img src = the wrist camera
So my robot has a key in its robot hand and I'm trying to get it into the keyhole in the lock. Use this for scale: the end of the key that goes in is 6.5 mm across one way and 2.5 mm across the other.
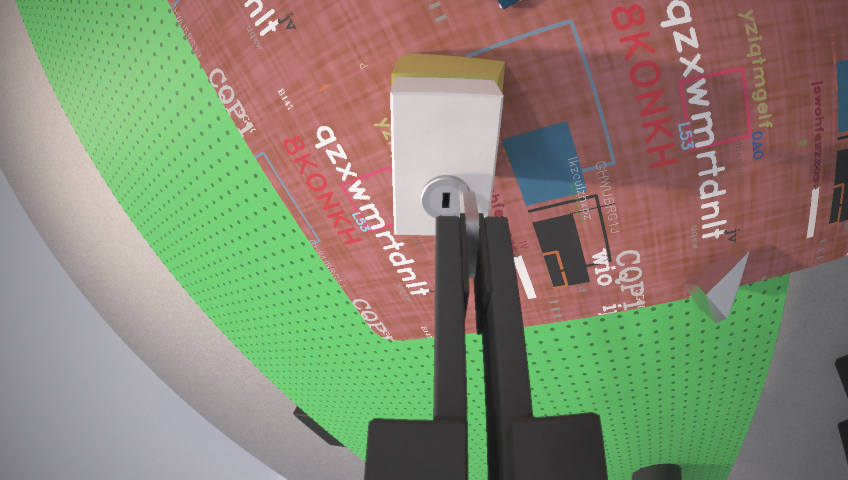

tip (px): (463, 186)
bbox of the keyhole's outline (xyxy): [441, 192, 450, 208]
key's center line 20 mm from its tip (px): (466, 216)
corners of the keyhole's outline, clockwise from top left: (442, 192), (450, 192), (449, 208), (441, 207)
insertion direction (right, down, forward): [0.02, -0.61, 0.79]
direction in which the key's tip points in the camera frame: [0.04, -0.57, 0.82]
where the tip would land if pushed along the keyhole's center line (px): (462, 182)
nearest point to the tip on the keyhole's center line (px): (446, 205)
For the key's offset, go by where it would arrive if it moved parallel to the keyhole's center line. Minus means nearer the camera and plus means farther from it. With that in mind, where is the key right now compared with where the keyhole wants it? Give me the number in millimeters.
-7.0 mm
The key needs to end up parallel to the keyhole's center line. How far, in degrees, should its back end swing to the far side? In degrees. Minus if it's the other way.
3
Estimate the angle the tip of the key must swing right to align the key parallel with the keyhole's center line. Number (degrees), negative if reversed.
-1
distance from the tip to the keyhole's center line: 9.6 mm
